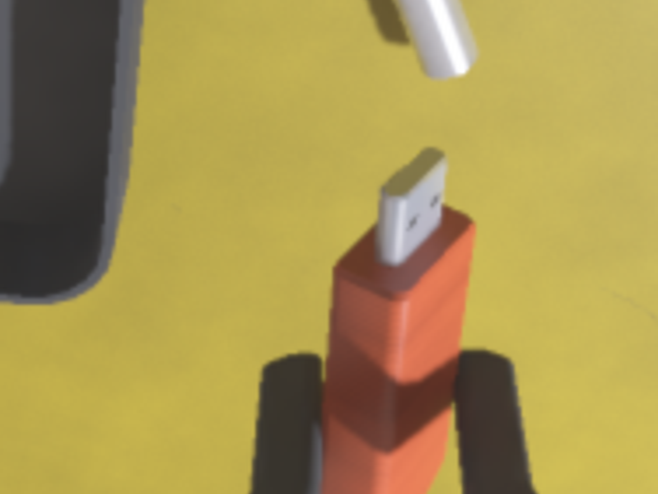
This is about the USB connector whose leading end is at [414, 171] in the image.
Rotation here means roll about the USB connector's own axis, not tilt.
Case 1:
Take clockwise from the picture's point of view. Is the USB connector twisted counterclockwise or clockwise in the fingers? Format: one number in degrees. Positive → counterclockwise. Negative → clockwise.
-32

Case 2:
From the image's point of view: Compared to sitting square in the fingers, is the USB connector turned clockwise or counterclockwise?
clockwise

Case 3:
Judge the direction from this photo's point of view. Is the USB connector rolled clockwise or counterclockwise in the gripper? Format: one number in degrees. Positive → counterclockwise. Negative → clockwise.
-32

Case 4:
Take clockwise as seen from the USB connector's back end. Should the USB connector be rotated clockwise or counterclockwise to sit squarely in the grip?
clockwise
